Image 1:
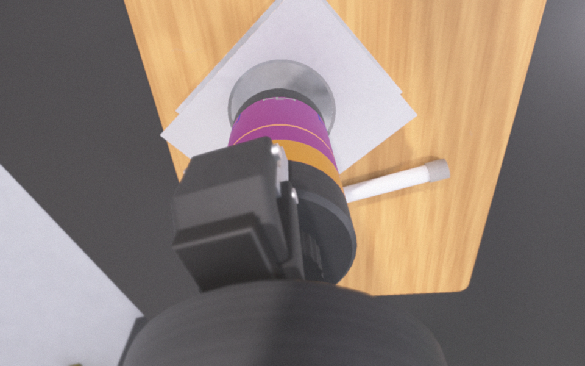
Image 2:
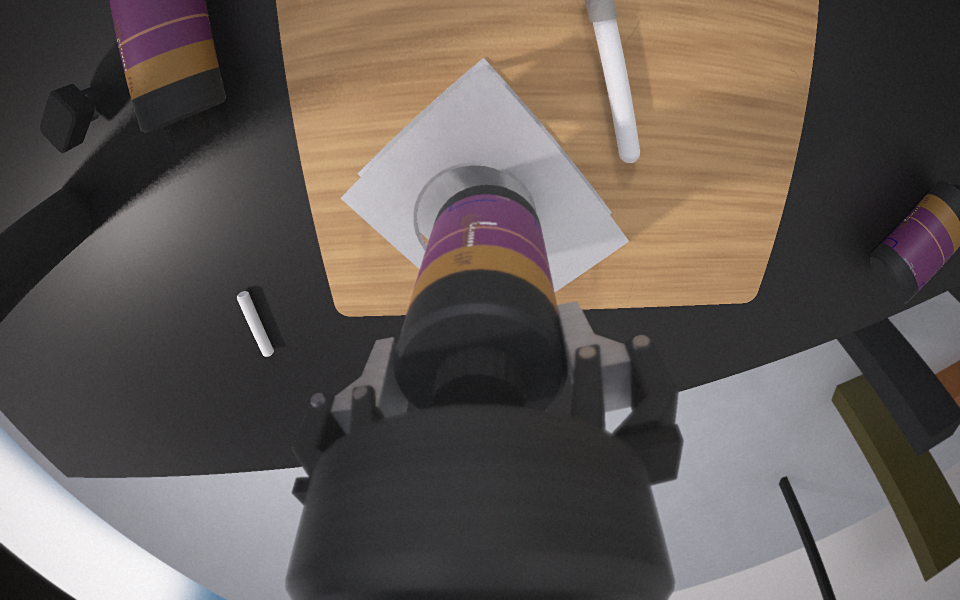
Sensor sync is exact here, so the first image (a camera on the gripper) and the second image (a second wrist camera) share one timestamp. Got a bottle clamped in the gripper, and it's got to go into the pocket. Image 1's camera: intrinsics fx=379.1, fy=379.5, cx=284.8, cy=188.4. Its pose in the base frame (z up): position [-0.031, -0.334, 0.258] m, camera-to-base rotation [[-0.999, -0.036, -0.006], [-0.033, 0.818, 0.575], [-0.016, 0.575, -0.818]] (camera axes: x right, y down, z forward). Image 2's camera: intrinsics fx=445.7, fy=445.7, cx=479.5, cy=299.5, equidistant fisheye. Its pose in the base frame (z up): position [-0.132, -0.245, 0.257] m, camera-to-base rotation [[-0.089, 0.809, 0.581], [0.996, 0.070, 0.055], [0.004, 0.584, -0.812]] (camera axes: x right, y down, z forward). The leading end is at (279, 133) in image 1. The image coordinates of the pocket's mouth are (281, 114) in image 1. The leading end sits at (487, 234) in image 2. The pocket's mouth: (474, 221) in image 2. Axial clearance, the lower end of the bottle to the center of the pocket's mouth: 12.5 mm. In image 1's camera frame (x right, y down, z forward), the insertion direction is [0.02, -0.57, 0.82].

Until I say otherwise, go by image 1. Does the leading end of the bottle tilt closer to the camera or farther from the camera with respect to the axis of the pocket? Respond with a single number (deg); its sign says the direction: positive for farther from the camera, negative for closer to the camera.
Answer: 3

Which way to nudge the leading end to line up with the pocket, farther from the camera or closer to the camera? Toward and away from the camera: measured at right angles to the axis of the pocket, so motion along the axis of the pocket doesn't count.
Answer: Closer

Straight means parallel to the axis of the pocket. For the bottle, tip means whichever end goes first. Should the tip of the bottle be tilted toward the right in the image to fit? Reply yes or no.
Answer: yes

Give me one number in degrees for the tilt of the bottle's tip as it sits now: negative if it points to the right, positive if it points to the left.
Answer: +2°

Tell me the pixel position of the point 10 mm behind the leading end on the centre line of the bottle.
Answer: (279, 140)

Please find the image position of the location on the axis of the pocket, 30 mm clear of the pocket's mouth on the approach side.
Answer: (280, 136)

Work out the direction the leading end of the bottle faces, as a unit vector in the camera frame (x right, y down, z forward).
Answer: [-0.02, -0.54, 0.84]

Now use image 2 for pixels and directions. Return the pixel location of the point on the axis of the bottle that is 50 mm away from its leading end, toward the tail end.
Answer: (484, 285)

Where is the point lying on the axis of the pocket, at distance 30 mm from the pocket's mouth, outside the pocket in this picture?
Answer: (474, 248)

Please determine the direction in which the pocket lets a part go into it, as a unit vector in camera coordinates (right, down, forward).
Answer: [0.00, -0.58, 0.81]

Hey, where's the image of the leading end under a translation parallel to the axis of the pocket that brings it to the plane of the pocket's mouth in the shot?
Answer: (487, 223)

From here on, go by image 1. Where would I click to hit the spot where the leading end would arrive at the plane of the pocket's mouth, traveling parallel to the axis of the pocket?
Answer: (279, 123)
